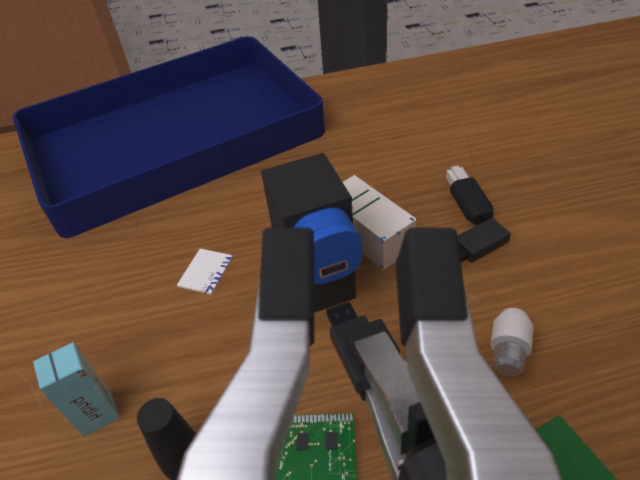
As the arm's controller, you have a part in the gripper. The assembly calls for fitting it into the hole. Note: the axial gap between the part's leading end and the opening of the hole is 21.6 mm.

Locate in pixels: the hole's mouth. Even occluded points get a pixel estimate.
(333, 269)
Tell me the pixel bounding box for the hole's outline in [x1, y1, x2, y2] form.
[321, 261, 345, 276]
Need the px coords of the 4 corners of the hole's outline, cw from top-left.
(321, 269), (345, 261), (345, 268), (322, 276)
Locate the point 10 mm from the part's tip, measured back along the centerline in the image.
(346, 323)
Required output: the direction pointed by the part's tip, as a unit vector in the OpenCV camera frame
[-0.34, -0.62, 0.71]
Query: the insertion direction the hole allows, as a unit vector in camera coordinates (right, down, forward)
[-0.35, -0.66, 0.66]
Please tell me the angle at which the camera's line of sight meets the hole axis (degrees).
51.9 degrees
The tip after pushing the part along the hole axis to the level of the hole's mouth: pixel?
(321, 275)
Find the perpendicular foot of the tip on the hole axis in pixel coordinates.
(350, 301)
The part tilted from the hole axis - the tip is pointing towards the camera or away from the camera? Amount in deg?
away, 3.7 degrees
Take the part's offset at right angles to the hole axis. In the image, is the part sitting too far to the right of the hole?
No
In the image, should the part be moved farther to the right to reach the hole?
Yes
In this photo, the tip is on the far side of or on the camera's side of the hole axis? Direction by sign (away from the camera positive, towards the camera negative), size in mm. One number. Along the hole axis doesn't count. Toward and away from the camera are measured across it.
0.5
